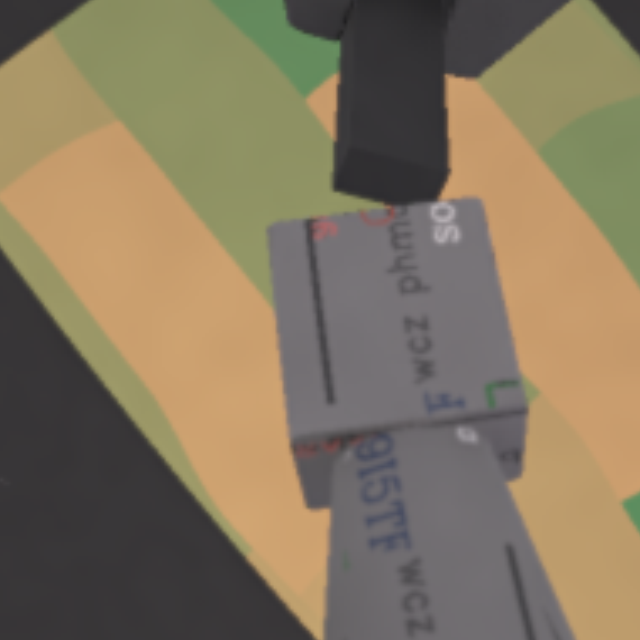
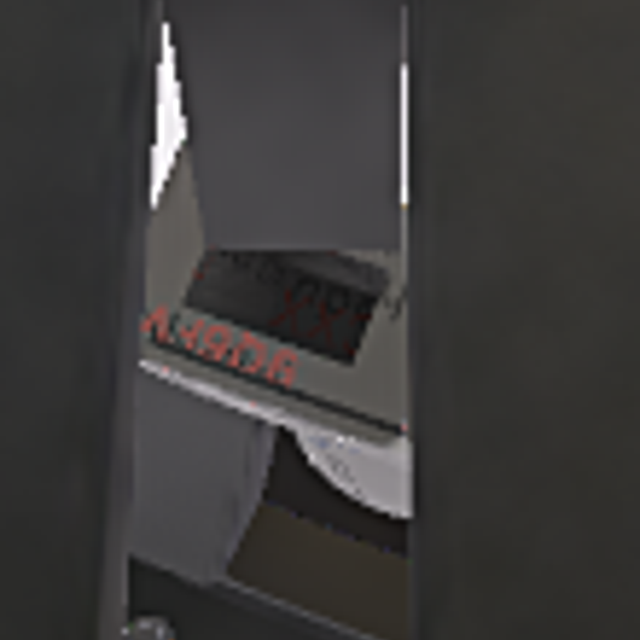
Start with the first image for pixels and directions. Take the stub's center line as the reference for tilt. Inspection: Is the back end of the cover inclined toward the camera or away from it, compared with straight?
The back end is inclined 13° away from the camera.

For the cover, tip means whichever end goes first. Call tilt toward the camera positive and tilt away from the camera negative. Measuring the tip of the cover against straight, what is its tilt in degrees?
+13°

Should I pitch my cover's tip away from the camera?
Yes.

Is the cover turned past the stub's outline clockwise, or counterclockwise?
counterclockwise

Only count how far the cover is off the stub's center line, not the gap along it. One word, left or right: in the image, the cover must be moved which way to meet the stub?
right

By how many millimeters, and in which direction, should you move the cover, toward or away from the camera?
1.3 mm away from the camera

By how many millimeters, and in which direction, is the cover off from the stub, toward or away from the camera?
1.3 mm toward the camera

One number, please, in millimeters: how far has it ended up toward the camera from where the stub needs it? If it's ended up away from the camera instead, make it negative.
+1.3 mm

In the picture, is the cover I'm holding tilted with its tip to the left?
Yes

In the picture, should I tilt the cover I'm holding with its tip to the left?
No

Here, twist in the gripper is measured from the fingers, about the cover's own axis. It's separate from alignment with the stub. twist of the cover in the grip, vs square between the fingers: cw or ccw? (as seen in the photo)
cw

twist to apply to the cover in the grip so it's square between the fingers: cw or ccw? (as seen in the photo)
ccw

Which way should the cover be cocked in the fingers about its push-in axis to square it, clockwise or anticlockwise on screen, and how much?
anticlockwise, 2°
